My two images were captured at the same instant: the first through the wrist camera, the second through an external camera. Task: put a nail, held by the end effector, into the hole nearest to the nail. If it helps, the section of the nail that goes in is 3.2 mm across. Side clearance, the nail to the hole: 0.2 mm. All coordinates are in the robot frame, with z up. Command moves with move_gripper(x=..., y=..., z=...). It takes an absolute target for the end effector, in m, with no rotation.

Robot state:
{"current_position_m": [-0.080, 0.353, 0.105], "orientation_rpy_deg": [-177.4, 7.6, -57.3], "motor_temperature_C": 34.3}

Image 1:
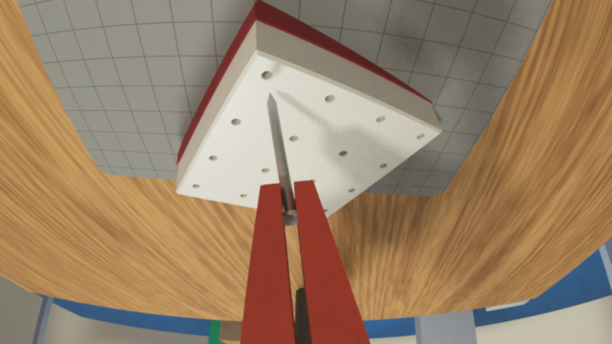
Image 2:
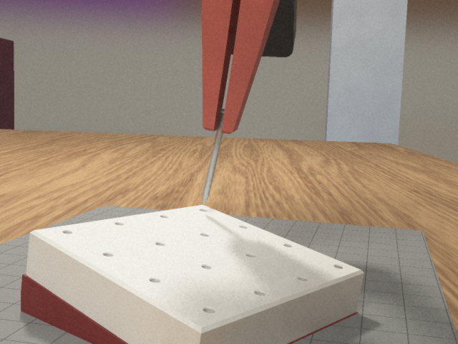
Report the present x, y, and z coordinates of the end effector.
[-0.080, 0.353, 0.105]
